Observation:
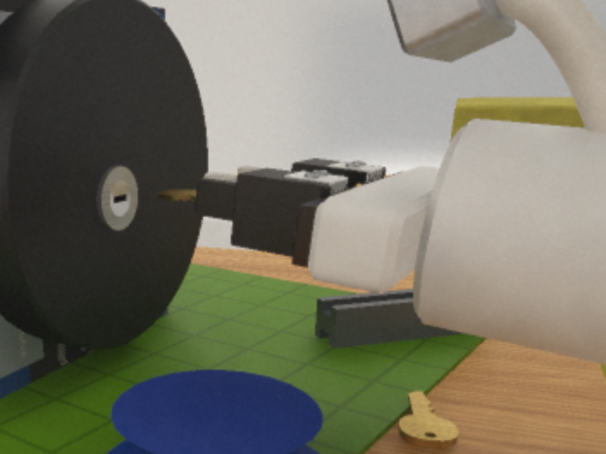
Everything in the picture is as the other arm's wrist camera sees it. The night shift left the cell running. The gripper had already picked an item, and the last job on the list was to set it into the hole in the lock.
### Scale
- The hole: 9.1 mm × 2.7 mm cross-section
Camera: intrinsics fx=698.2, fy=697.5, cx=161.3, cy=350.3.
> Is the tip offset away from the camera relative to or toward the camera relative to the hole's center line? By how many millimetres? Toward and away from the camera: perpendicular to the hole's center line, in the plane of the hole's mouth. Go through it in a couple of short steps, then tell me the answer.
Tip at [159, 195], hole at [120, 198]
Gap along the axis ≈ 4.9 mm
Pushed straight in, it lands at [149, 194]
Its miss has a component of 29.2 px away from the camera
Scale that way ≈ 1.34 px/mm
Offset = 29.2 / 1.34 = 21.8 mm
So: 21.8 mm away
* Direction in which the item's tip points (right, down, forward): [-0.76, -0.14, 0.64]
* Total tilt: 10°
